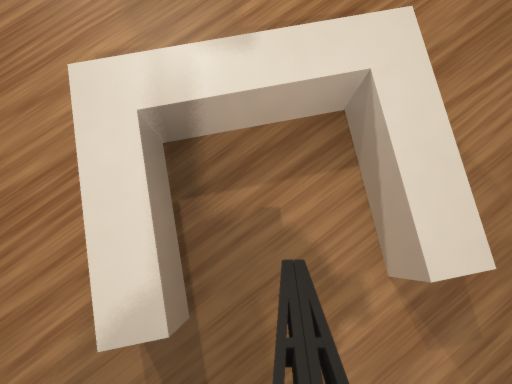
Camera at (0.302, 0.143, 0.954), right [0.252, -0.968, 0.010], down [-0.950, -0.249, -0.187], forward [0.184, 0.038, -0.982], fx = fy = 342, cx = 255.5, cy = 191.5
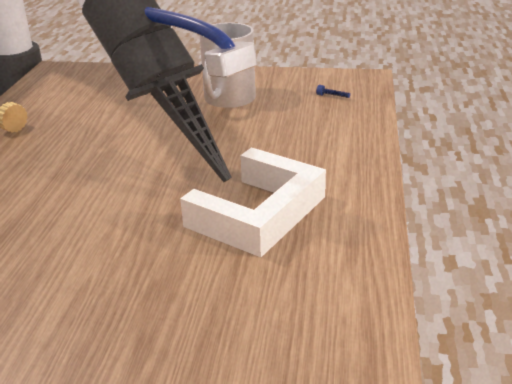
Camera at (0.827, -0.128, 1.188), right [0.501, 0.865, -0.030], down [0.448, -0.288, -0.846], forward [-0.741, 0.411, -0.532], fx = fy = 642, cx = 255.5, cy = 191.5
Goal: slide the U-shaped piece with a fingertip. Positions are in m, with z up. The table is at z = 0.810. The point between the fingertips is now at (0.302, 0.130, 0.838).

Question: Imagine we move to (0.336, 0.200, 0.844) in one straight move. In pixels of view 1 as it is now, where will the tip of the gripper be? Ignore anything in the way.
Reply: (116, 115)

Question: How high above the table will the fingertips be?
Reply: 0.034 m

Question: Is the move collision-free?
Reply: No

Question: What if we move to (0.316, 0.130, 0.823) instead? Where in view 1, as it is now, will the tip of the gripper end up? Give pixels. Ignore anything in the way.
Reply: (296, 231)

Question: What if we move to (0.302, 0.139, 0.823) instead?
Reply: (263, 260)

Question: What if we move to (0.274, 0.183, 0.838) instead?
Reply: (111, 313)

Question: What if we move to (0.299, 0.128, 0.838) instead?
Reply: (296, 278)

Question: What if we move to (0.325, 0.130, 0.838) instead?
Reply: (307, 201)

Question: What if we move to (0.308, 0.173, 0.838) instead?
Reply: (171, 218)
